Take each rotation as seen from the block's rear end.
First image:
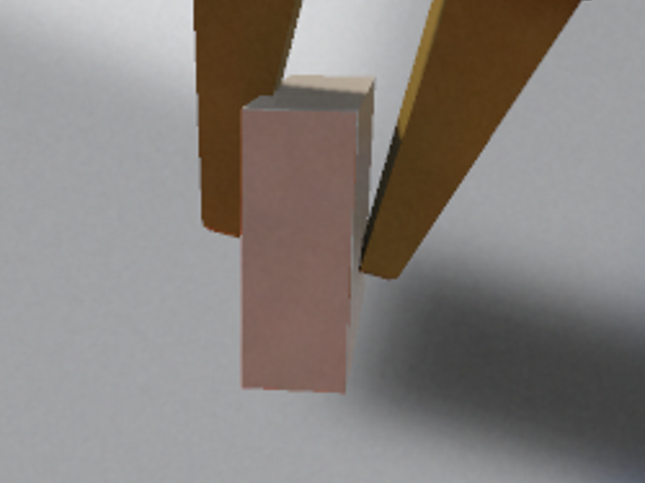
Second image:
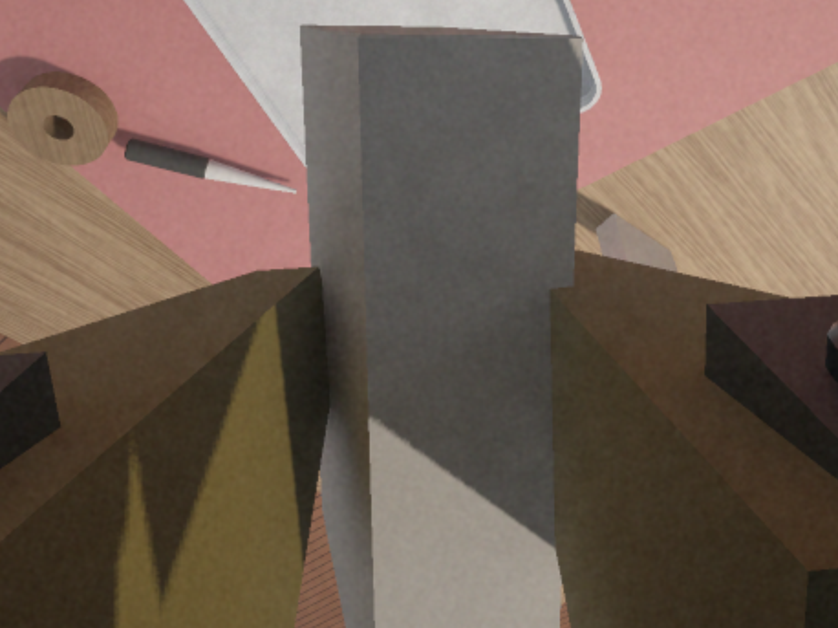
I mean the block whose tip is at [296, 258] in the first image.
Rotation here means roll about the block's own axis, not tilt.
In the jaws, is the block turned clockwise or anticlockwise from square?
Clockwise
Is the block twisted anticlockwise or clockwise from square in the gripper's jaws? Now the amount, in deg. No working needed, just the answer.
Clockwise, 14 deg
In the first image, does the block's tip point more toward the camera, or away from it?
Toward
